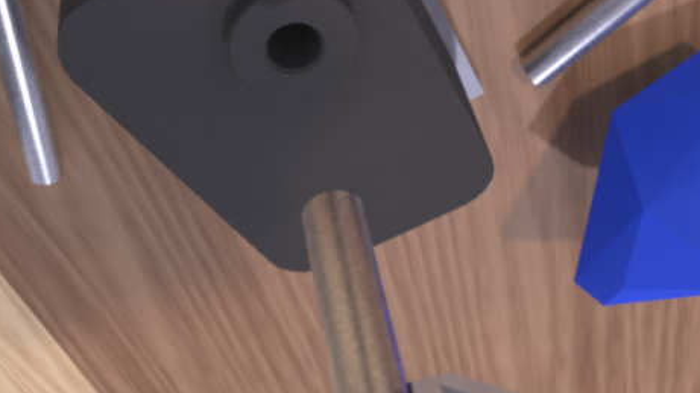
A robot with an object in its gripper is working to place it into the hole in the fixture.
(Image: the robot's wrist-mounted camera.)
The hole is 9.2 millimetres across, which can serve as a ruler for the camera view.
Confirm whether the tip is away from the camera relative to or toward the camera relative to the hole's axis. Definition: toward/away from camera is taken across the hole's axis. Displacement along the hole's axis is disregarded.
Away

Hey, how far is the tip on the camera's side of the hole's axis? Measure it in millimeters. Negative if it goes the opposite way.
-0.9

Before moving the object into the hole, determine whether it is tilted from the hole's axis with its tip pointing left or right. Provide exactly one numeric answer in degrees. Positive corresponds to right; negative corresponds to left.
0

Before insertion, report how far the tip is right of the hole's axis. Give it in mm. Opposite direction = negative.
0.4

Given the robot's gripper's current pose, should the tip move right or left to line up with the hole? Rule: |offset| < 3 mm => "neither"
neither

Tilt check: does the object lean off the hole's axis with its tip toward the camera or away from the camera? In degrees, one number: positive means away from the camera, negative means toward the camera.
0
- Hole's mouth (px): (294, 48)
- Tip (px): (332, 212)
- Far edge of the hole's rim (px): (299, 70)
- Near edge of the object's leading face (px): (328, 191)
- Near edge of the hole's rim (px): (289, 25)
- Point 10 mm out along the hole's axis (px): (303, 88)
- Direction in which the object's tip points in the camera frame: [-0.15, -0.79, 0.59]
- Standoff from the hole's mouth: 35.5 mm
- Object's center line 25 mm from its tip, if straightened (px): (365, 366)
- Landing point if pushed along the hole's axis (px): (298, 52)
